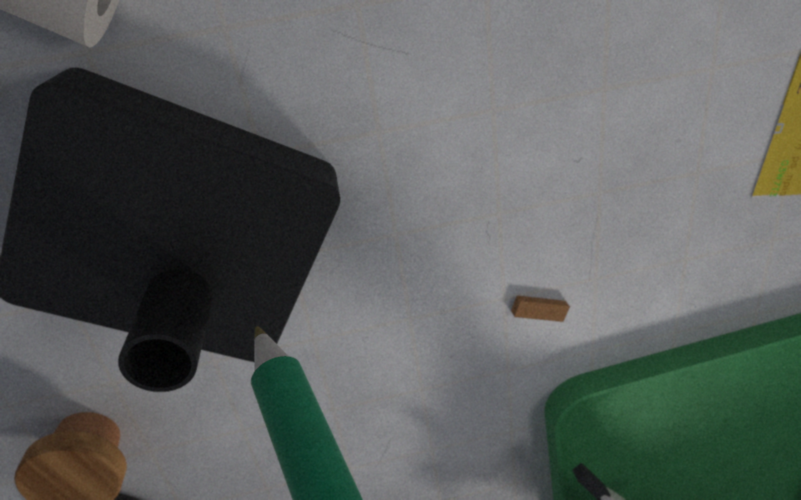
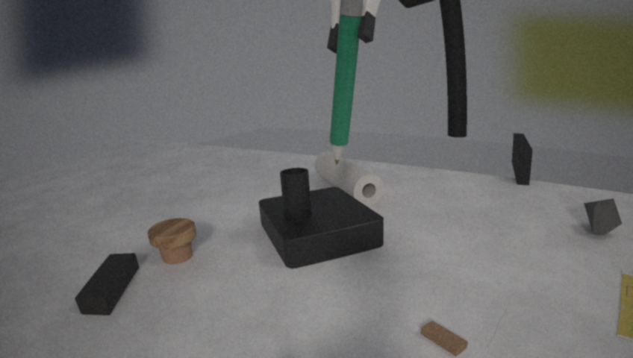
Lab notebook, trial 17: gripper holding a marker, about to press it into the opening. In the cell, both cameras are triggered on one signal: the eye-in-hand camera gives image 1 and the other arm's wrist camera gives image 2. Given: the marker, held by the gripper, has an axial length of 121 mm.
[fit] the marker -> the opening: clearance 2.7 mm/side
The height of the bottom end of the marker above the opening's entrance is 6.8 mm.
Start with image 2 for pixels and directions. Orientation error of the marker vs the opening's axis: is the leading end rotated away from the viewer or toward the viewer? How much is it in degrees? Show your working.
If it were straight, the marker would be seen about 76° from end-on
It's seen about 58° from end-on
Its rear end leans 76 - 58 = 18° toward the viewer, so its leading end points away from the viewer
So: away, 18°

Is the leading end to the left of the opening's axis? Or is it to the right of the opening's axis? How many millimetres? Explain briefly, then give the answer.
Leading end at (336, 163), opening at (294, 171)
Gap along the axis ≈ 6.8 mm
Pushed straight in, it lands at (337, 172)
Its miss has a component of 42.9 px to the right
Scale that way ≈ 1.3 px/mm
Offset = 42.9 / 1.3 = 33.0 mm
So: right, 33.0 mm

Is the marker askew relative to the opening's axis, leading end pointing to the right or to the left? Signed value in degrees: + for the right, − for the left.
-6

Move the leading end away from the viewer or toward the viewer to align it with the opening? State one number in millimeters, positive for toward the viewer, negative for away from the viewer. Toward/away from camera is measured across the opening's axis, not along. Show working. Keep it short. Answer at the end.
Image 2: leading end at (336, 163), opening at (294, 171)
Image 1: leading end at (257, 328), opening at (158, 364)
Let g be the gap along the axis, d the offset away from image 2's camera, and s the offset to the right in image 2
s ≈ 32.9 mm
In image 2 it looks 3.0 mm out along the axis: 0.97 g + 0.26 d - 0.02 s = 3.0
In image 1 it looks 22.7 mm across the axis (right is positive): -0.94 d + 0.35 s = 22.7
Solving: g = 7.0 mm, d = -11.9 mm
So: -11.9
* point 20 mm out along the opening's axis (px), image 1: (142, 412)
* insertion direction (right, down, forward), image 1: [-0.16, -0.48, 0.86]
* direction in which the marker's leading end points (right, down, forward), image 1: [-0.45, -0.56, 0.70]
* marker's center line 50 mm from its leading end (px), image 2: (342, 101)
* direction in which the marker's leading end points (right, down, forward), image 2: [-0.05, 0.82, 0.57]
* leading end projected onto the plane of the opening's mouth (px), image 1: (258, 314)
